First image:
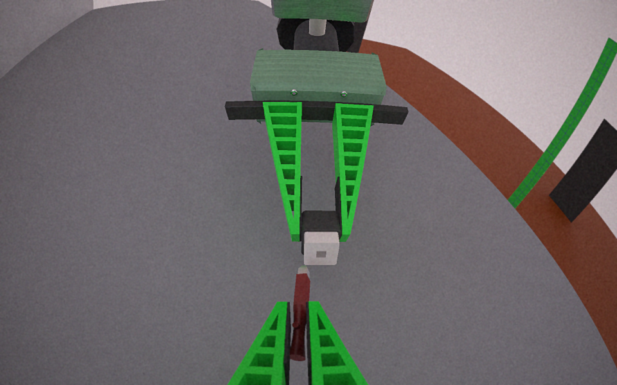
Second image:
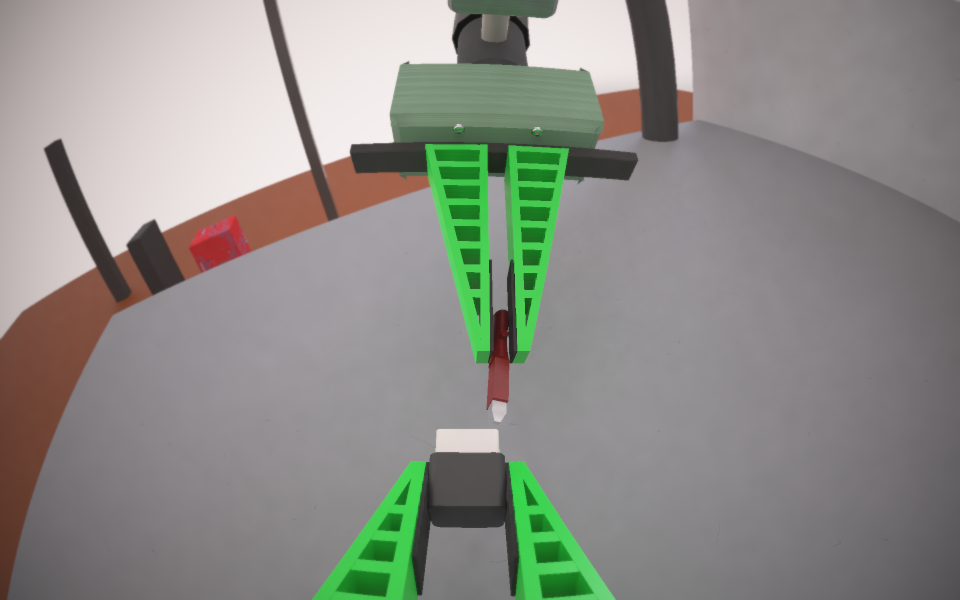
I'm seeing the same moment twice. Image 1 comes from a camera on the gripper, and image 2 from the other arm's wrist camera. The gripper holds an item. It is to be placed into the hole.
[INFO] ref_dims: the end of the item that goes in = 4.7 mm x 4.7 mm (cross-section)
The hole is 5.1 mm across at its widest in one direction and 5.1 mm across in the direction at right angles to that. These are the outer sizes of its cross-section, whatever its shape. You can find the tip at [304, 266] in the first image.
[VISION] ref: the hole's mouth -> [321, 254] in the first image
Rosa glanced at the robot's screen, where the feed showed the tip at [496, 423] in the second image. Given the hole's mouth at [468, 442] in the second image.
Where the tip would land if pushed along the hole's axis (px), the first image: [304, 255]
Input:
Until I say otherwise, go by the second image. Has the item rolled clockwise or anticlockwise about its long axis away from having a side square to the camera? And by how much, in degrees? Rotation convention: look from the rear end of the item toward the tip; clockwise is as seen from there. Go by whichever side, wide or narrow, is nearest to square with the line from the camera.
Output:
Can't tell exactly from this view: probably between 3 degrees anticlockwise and 34 degrees anticlockwise. A closer look or another angle would help.
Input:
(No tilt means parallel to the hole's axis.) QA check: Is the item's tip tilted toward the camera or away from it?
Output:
The tip is tilted 4° toward the camera.
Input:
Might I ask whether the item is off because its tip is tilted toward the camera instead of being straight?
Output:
Yes
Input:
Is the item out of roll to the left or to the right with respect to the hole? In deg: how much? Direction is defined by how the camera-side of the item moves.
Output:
Can't tell exactly from this view: probably between 4 degrees left and 27 degrees right. A closer look or another angle would help.
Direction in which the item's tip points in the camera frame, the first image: [0.05, -0.64, 0.77]
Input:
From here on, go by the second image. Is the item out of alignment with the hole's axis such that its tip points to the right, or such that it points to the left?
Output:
Left
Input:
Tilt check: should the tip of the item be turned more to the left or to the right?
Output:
right
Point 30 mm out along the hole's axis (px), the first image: [324, 303]
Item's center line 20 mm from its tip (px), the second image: [498, 374]
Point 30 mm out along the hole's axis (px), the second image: [468, 364]
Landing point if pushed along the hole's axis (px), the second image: [497, 444]
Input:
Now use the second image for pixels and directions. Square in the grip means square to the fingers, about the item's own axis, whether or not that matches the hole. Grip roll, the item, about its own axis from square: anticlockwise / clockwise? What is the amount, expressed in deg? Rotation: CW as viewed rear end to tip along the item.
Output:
Unclear from this view: probably between 4 degrees anticlockwise and 35 degrees anticlockwise. A closer look or another angle would help.
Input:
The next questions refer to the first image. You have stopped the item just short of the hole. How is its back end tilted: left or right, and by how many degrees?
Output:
Left, 4°
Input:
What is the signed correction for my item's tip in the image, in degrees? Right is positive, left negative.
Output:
-4°
